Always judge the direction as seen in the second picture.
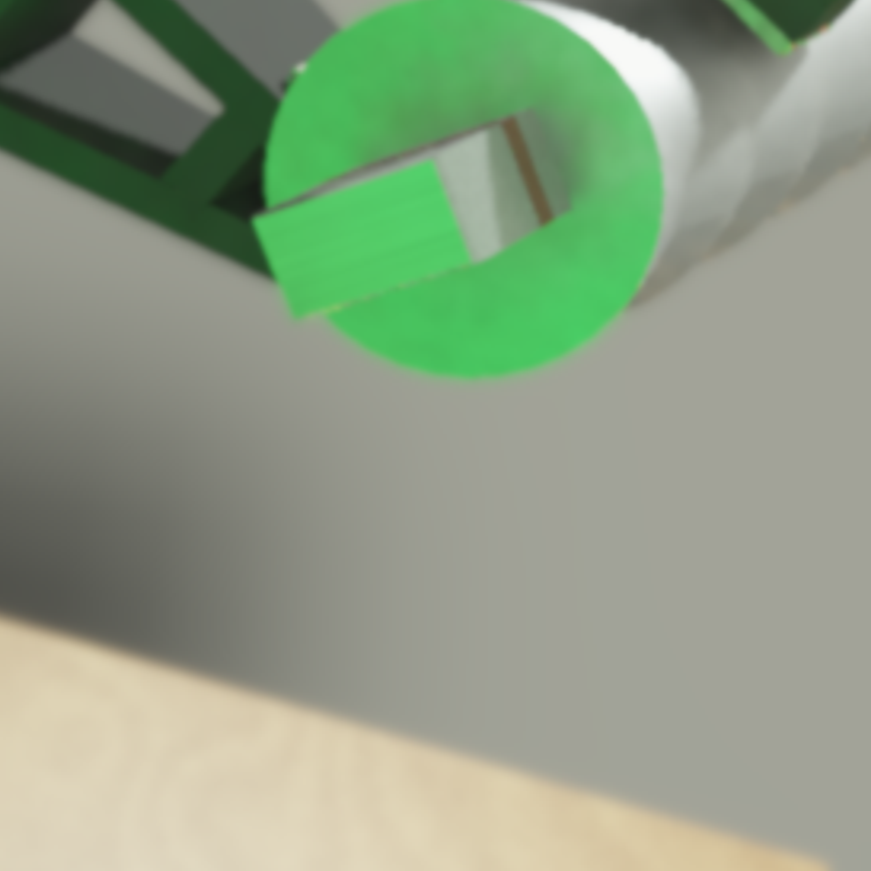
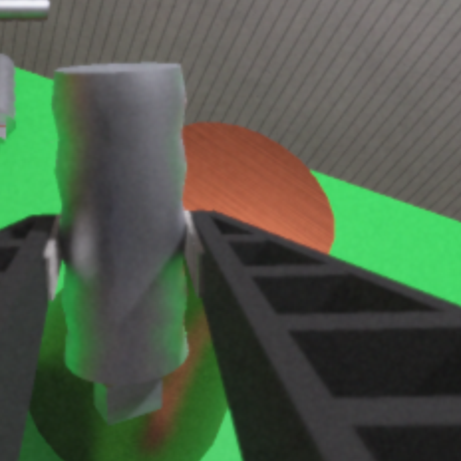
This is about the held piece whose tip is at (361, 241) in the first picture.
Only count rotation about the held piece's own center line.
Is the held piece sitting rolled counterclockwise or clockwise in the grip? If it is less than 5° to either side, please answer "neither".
Counterclockwise
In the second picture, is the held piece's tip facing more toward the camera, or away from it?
Away
